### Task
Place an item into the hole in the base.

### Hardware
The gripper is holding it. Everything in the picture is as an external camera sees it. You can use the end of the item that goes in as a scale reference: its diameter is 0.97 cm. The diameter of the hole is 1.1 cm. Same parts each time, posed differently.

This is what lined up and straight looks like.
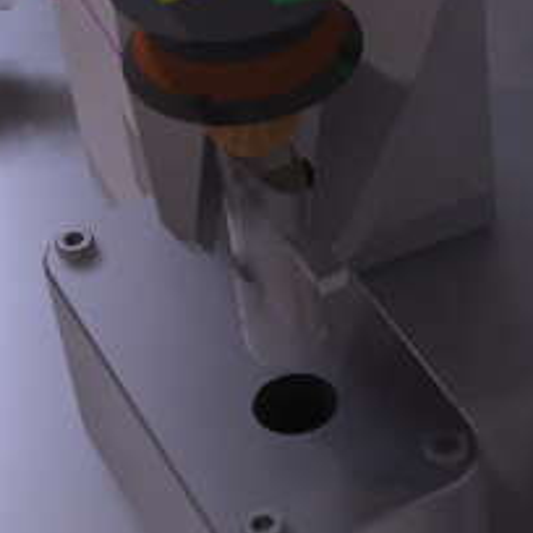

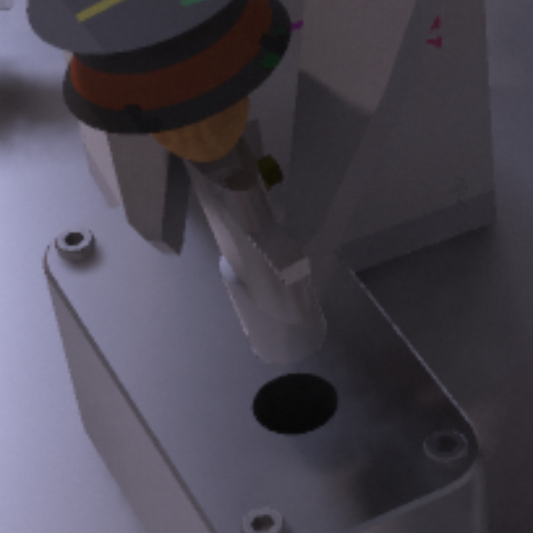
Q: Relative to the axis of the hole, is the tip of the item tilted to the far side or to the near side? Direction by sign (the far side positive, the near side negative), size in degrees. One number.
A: -2
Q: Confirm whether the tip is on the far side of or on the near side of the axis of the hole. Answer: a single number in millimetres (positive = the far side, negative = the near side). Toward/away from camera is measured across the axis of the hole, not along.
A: +2.2
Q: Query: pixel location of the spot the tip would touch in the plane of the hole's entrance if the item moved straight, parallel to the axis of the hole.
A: [298, 390]
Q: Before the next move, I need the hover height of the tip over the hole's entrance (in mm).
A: 9.3 mm

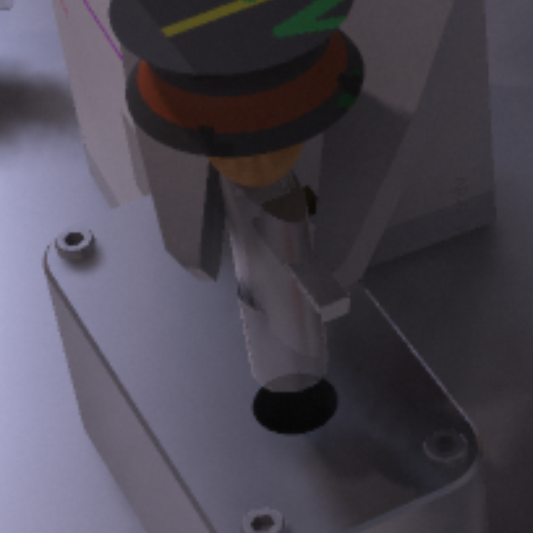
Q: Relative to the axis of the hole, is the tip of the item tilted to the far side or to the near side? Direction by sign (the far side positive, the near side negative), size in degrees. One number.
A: 0
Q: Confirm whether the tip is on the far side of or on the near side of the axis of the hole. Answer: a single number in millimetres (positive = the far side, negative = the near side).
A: +0.3
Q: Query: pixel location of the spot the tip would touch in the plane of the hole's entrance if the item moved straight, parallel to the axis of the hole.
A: [295, 401]
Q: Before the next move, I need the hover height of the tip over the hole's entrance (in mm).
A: 6.4 mm

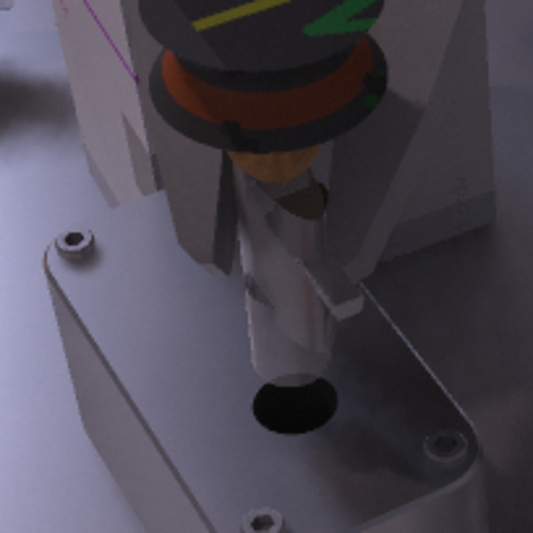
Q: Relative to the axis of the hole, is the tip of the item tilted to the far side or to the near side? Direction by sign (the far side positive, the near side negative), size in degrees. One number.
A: +1
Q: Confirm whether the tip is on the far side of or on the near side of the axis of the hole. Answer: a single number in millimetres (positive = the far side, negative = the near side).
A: +1.4
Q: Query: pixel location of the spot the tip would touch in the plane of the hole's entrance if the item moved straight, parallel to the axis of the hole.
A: [296, 395]
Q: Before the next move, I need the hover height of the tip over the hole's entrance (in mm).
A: 6.2 mm

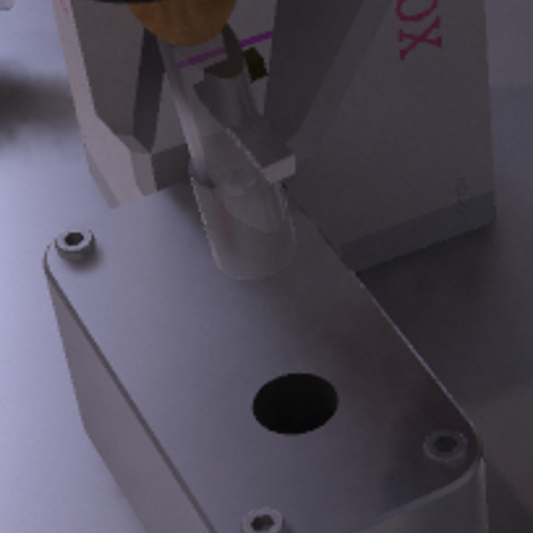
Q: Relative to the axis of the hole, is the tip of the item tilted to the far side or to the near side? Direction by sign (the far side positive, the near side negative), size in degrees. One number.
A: -2
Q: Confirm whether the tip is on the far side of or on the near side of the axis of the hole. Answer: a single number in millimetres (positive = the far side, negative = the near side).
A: -4.8
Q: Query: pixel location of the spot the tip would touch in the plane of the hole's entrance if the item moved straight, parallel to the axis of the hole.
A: [284, 432]
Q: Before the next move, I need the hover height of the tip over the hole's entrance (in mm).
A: 30.2 mm
